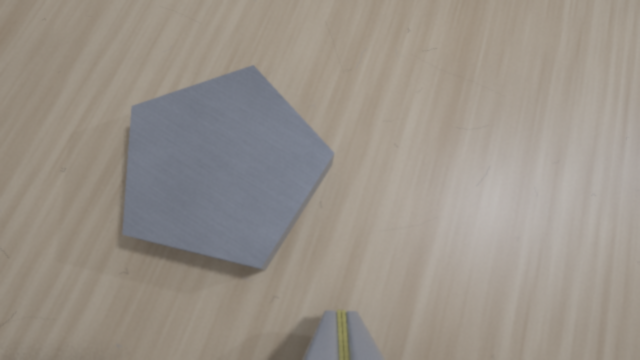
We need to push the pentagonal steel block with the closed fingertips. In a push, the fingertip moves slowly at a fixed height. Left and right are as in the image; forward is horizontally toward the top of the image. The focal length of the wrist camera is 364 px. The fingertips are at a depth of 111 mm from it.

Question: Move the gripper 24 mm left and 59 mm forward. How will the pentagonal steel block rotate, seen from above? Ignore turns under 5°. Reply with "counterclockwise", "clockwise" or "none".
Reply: counterclockwise

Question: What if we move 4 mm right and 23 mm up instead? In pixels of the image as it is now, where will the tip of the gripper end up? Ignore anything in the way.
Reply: (365, 327)
